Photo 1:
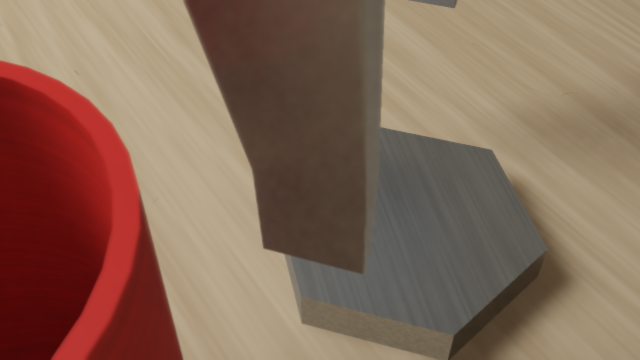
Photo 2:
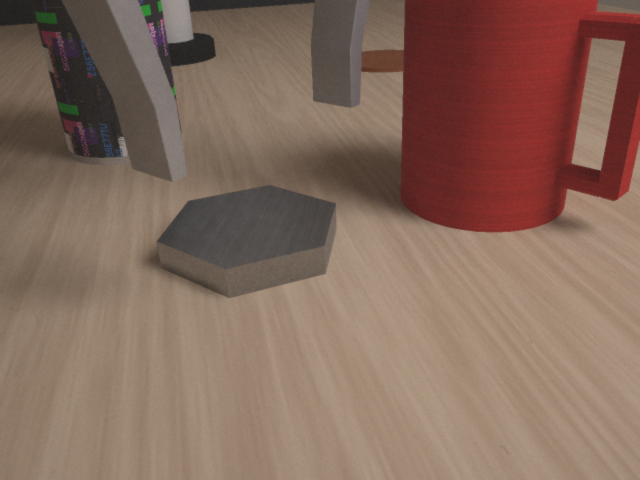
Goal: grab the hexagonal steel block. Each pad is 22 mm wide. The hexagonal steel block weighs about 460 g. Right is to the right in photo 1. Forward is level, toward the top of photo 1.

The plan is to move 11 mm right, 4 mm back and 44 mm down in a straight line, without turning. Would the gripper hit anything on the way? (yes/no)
no
